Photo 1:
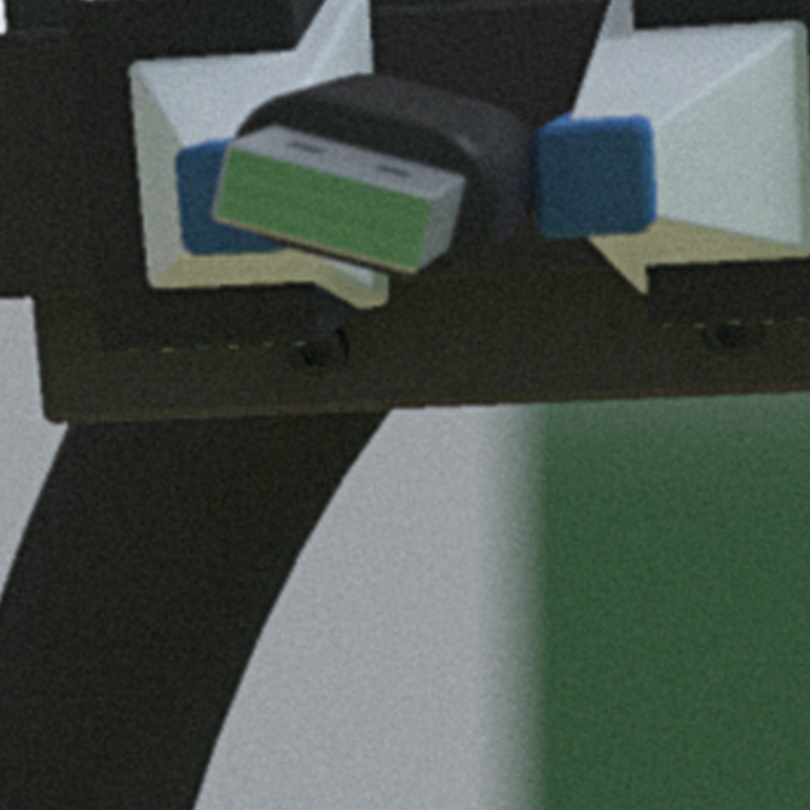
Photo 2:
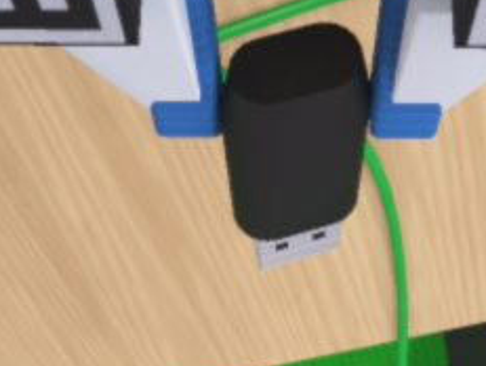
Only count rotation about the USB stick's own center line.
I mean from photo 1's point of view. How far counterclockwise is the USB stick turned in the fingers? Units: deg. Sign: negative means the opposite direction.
-17.7
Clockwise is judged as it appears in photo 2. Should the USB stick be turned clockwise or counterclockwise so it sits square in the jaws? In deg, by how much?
Clockwise, 17.7 degrees
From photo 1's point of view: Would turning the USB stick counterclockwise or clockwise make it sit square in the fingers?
Counterclockwise
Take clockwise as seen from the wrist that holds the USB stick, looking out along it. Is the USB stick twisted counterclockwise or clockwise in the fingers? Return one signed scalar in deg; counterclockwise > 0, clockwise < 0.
17.7
